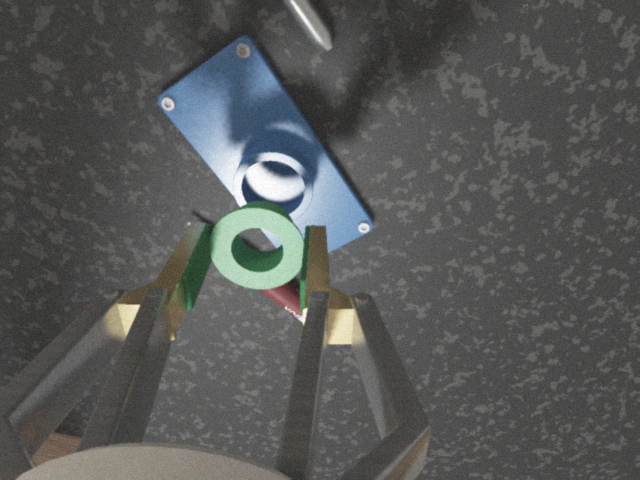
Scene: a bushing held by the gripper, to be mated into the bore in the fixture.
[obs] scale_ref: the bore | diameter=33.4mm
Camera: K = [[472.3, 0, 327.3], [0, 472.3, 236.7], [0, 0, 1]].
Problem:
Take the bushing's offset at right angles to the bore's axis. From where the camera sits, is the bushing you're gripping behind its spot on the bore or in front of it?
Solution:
Behind
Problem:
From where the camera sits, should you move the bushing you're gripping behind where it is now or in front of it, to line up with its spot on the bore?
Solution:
In front
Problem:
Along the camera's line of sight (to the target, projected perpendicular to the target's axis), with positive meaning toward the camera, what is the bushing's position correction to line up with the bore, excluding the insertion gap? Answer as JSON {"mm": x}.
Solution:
{"mm": 6.1}
